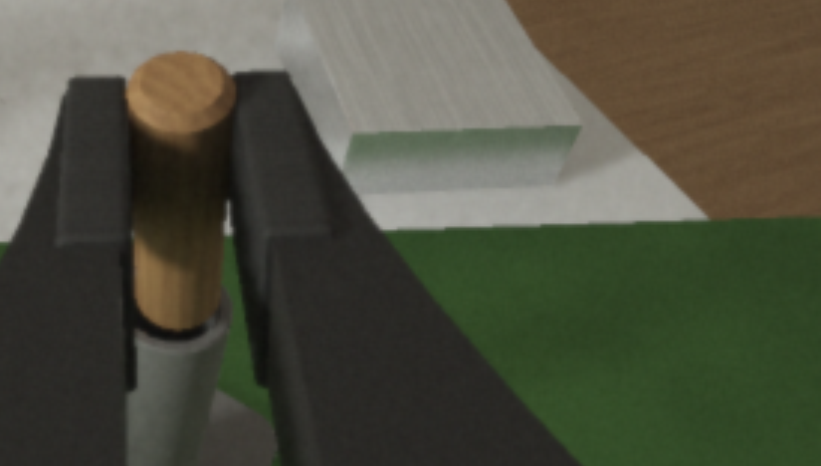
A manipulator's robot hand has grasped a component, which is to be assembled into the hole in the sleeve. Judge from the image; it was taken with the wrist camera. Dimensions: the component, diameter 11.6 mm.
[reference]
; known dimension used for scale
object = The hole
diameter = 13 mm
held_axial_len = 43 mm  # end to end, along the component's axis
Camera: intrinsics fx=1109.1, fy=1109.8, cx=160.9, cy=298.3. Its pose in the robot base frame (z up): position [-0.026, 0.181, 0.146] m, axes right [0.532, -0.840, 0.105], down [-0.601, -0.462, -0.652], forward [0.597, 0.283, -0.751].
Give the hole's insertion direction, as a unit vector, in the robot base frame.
[0.00, 0.00, -1.00]
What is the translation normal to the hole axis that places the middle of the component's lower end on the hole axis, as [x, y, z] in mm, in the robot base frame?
[-0.5, 0.6, 0.0]
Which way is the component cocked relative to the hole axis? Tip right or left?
right
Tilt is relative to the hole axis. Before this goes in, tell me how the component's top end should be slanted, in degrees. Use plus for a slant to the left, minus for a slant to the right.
-5°
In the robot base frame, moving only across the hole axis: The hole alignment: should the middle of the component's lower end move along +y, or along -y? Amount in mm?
+y, 1 mm
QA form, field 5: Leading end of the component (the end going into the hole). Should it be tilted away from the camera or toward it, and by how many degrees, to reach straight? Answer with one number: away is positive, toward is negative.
-10°
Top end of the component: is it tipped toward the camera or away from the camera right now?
toward
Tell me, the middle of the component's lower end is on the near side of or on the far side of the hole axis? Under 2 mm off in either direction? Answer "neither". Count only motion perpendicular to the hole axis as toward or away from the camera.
neither
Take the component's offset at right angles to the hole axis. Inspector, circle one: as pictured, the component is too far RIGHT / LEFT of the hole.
Right
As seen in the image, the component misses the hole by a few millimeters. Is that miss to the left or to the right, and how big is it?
To the right, 1 mm
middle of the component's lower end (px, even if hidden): (178, 298)
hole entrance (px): (172, 303)
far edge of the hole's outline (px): (178, 269)
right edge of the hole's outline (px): (218, 311)
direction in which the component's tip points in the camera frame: [0.00, 0.53, 0.85]
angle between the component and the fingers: 69°
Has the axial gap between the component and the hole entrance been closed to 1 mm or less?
yes
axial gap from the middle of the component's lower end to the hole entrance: 1 mm
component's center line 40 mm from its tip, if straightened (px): (220, 64)
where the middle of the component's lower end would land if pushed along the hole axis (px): (177, 303)
